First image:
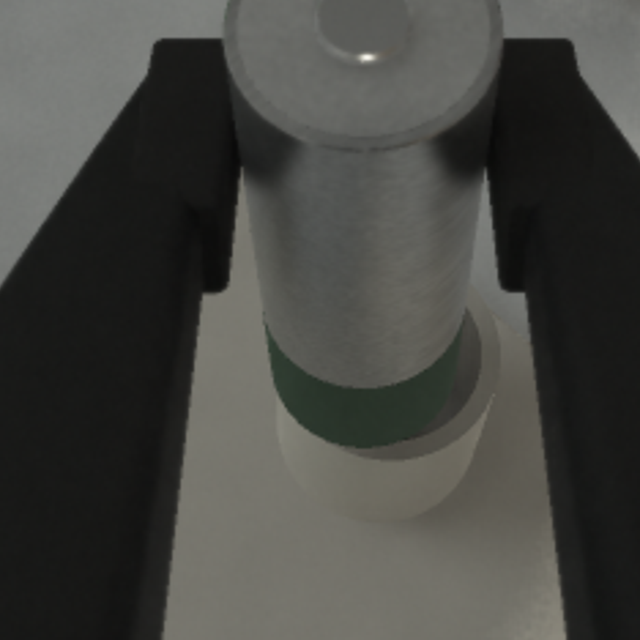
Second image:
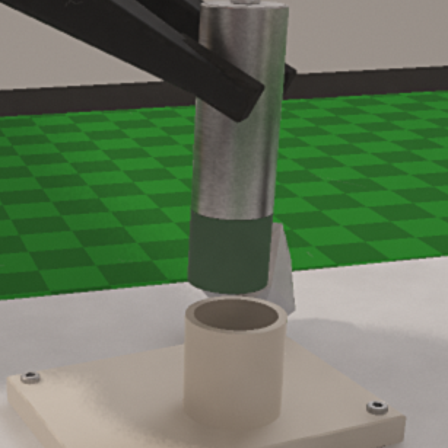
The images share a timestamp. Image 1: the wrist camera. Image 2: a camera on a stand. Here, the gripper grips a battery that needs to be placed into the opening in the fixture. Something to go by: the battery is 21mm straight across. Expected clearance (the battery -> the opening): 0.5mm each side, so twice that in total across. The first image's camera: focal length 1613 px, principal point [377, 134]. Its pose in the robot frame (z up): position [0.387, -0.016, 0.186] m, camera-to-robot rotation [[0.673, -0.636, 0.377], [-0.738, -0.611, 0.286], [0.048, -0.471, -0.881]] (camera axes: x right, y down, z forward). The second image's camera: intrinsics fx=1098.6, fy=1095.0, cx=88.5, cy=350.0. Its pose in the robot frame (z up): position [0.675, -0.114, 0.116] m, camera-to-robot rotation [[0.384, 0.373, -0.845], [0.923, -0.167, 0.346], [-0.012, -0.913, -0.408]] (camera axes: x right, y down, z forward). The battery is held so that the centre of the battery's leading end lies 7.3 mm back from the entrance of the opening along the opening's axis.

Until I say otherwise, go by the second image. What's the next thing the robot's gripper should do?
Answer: Swing the battery's top 2 deg closer to the camera, pivoting on its leading end. Move the battery 2.6 mm right and 4.2 mm closer to the camera. Then slide it straight in.
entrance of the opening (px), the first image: [388, 350]
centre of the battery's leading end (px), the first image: [364, 358]
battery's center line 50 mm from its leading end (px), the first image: [363, 151]
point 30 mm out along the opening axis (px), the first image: [404, 246]
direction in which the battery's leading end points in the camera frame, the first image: [-0.01, 0.48, 0.88]
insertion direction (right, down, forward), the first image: [-0.05, 0.47, 0.88]
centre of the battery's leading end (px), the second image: [227, 282]
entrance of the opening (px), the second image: [236, 314]
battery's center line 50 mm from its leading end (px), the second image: [239, 88]
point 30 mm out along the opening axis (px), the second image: [241, 203]
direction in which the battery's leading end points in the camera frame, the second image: [-0.01, 0.93, 0.38]
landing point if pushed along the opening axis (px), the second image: [226, 307]
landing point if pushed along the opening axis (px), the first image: [361, 380]
